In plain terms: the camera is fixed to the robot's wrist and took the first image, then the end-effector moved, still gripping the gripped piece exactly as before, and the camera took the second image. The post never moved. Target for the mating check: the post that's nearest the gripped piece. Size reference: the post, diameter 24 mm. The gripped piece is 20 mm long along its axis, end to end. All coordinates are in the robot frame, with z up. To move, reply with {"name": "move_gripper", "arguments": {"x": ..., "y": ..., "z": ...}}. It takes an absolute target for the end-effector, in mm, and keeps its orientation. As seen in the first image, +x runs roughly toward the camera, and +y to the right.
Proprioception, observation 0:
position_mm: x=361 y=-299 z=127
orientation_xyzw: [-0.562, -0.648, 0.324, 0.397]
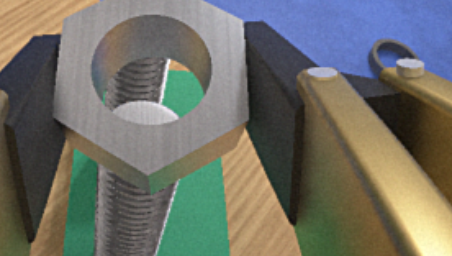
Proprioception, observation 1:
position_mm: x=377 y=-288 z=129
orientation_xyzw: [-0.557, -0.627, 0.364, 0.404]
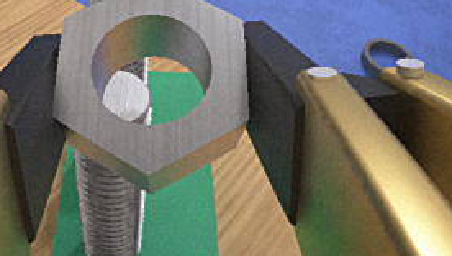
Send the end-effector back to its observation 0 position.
{"name": "move_gripper", "arguments": {"x": 361, "y": -299, "z": 127}}
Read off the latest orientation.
[-0.557, -0.627, 0.364, 0.404]
